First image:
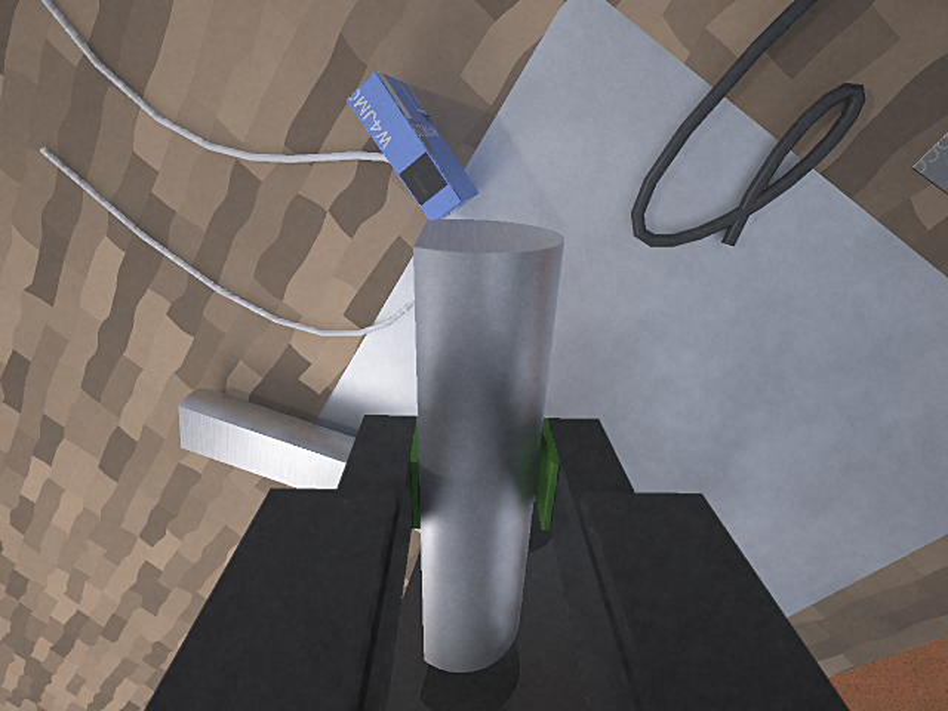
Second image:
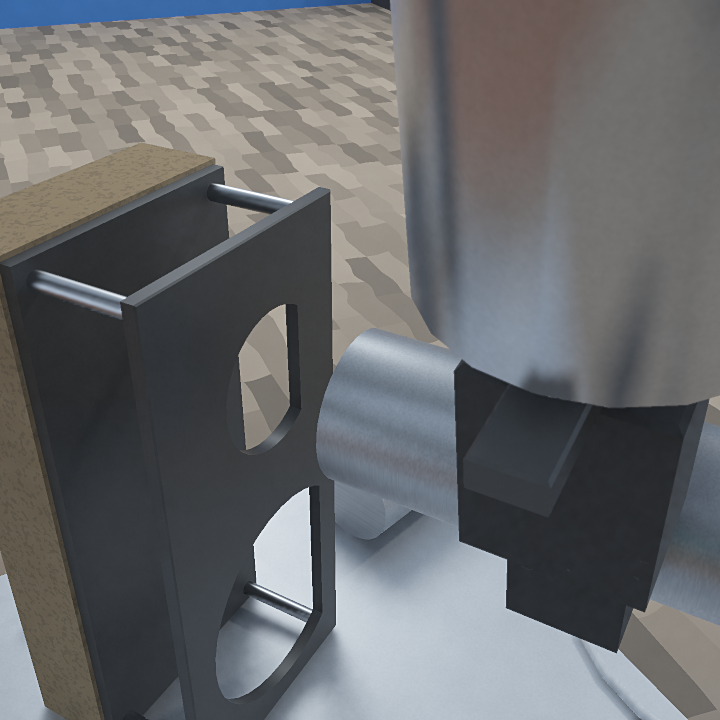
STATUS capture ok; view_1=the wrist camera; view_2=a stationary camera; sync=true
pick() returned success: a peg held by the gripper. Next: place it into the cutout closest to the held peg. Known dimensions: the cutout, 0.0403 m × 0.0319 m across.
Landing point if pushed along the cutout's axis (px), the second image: (278, 377)
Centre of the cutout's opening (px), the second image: (274, 380)
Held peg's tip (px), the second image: (358, 404)
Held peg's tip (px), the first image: (461, 609)
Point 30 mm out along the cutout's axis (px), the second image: (376, 414)

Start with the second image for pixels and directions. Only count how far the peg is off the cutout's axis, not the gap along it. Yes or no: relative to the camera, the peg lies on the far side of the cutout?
Yes

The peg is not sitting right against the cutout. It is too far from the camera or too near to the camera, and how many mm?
Too far from the camera, by 1.6 mm.
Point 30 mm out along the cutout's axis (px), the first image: (466, 599)

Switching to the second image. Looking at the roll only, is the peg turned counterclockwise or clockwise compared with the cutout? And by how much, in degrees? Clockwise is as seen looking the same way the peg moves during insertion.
Counterclockwise, 12°

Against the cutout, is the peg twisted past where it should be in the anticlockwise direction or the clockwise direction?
anticlockwise
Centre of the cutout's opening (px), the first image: (464, 655)
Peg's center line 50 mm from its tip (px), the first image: (464, 496)
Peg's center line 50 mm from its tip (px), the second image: (553, 468)
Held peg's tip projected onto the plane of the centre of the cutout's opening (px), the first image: (460, 653)
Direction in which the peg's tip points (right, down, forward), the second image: [-0.87, -0.26, 0.42]
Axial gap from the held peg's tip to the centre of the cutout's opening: 23.8 mm
